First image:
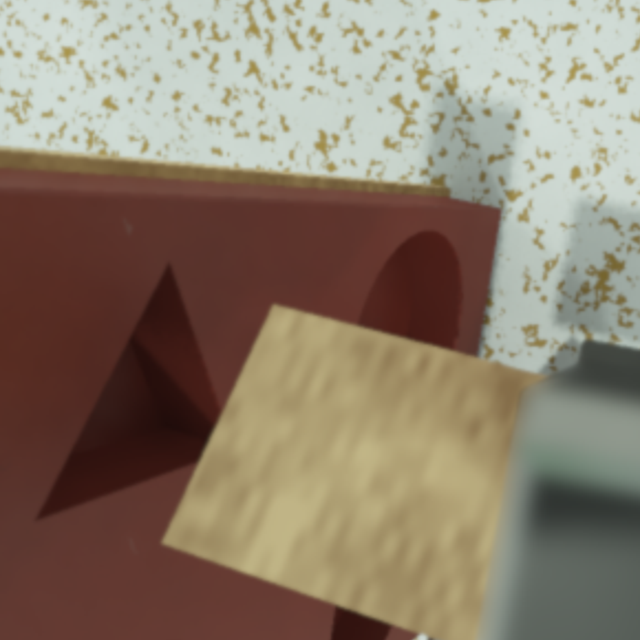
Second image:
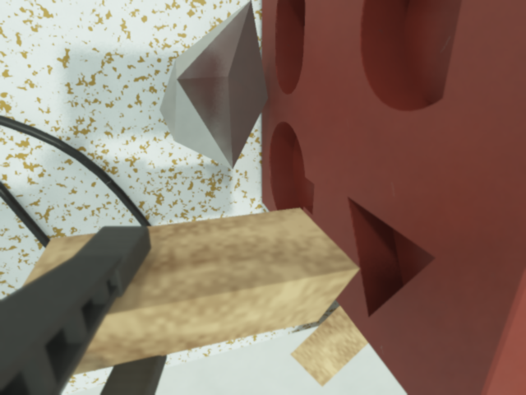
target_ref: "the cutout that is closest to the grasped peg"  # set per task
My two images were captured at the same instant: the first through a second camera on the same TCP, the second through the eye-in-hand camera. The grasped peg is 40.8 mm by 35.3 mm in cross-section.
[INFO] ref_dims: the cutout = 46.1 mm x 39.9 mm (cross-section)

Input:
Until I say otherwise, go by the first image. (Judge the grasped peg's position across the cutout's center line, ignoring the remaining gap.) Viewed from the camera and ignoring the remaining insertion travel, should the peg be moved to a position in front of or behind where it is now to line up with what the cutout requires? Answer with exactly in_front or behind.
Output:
in_front

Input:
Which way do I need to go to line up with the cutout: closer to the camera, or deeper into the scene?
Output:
Closer to the camera.
